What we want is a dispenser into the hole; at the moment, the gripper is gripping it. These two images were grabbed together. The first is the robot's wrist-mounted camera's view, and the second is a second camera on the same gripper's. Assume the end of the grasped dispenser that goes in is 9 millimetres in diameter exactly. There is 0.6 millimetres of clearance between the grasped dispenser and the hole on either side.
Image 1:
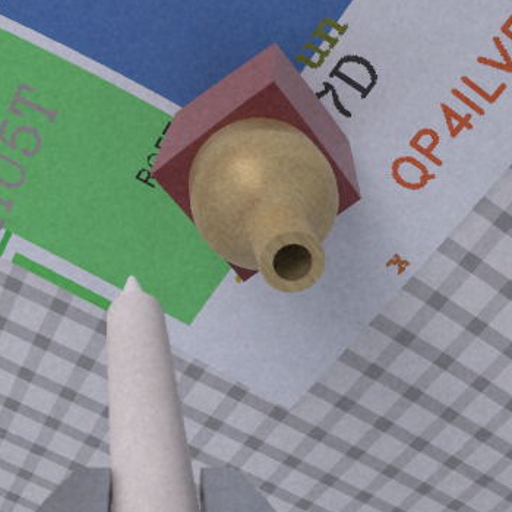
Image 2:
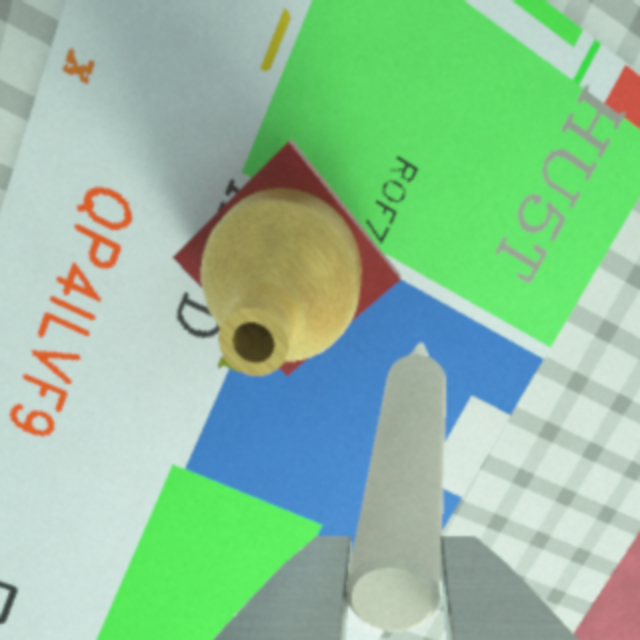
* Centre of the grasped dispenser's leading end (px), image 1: [131, 279]
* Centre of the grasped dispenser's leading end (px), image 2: [420, 346]
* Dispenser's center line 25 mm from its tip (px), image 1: [136, 324]
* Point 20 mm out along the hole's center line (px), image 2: [239, 373]
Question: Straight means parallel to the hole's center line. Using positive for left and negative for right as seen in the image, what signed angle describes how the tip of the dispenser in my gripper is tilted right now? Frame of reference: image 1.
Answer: 4°
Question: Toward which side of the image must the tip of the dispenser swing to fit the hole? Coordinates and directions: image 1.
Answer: Right
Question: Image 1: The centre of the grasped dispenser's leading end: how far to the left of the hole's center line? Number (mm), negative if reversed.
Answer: +40
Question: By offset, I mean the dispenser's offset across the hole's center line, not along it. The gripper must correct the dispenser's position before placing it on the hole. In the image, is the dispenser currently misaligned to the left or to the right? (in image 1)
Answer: To the left
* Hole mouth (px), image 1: [292, 262]
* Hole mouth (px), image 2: [253, 342]
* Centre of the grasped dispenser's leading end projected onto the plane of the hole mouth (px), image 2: [419, 336]
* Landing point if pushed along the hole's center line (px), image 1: [132, 267]
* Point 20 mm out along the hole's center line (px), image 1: [306, 295]
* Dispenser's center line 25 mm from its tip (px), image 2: [415, 389]
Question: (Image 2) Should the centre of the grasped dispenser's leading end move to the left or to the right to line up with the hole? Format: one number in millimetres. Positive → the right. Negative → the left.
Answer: -39
